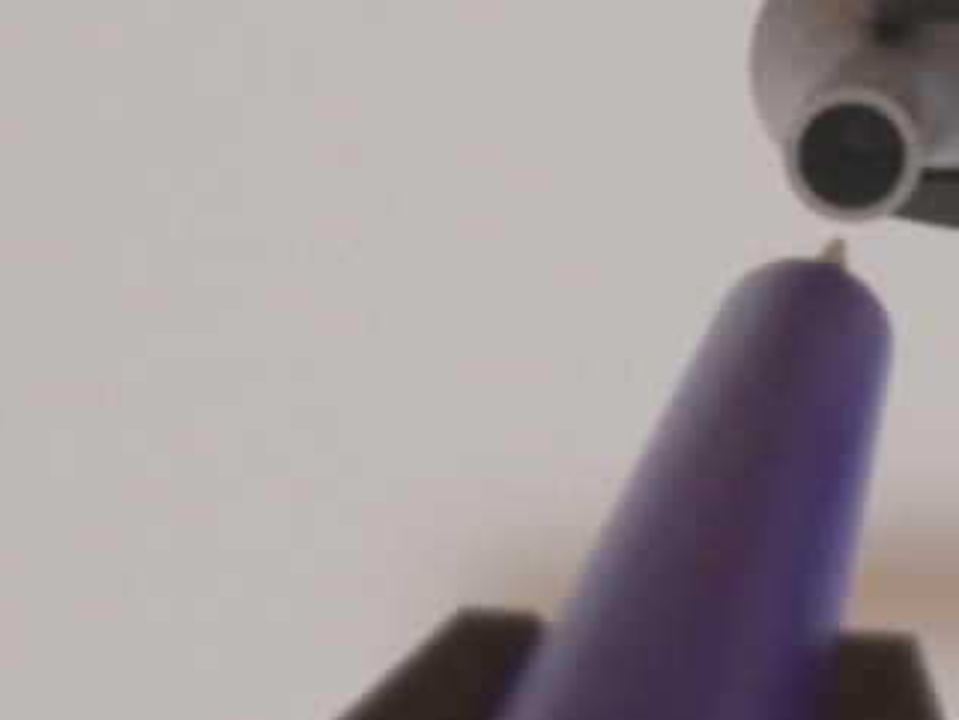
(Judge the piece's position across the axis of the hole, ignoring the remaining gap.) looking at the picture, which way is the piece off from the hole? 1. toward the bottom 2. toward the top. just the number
1
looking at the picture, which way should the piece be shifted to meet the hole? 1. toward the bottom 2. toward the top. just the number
2
